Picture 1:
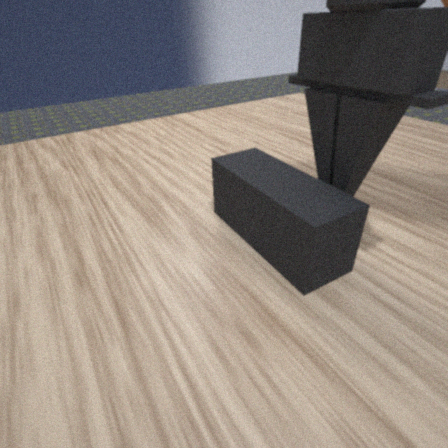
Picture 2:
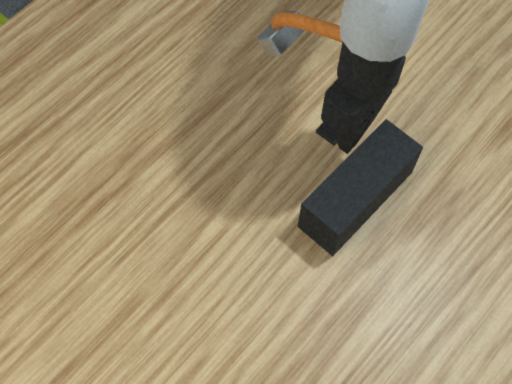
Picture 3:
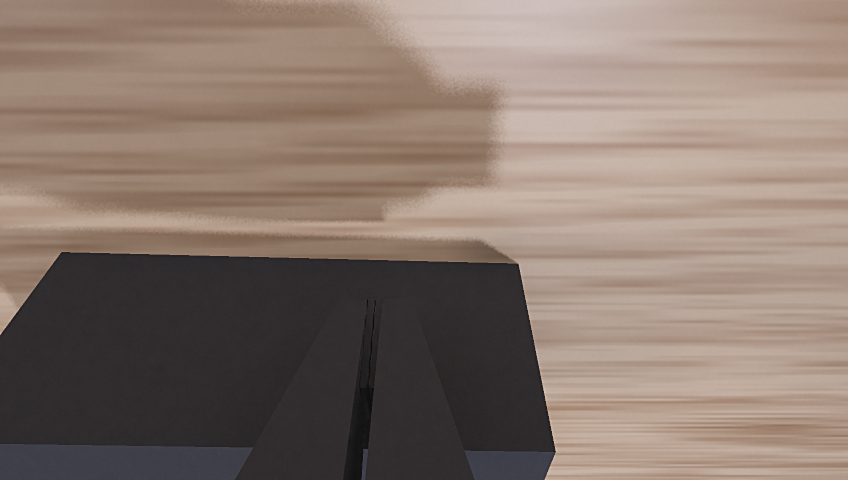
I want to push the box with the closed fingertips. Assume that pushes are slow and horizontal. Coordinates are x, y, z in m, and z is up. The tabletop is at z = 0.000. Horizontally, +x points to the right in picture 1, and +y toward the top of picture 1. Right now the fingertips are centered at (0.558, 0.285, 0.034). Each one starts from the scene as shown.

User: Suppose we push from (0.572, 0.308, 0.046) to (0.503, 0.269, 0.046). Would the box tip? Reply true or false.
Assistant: false

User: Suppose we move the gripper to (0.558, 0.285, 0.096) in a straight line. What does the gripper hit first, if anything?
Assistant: Nothing

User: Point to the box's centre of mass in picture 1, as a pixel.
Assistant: (275, 209)

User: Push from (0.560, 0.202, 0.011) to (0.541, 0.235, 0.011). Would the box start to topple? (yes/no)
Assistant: no

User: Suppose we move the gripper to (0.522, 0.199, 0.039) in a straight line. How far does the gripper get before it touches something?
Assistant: About 0.006 m

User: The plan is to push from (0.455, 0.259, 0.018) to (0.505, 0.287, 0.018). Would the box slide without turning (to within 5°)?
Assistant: Yes.
